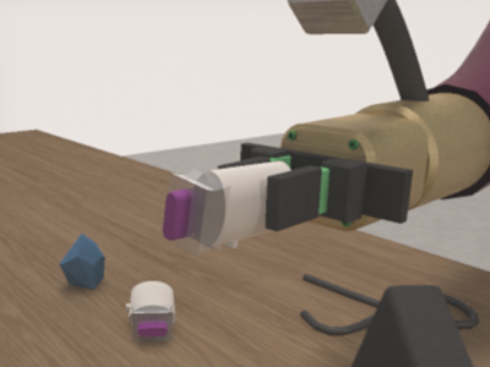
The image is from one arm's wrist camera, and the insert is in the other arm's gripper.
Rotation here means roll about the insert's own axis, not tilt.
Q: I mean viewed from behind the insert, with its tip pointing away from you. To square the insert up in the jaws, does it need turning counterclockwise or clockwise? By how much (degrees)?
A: 7° clockwise

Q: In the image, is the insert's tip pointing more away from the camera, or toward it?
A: toward

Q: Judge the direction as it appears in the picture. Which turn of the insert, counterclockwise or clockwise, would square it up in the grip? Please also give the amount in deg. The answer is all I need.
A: 7° counterclockwise
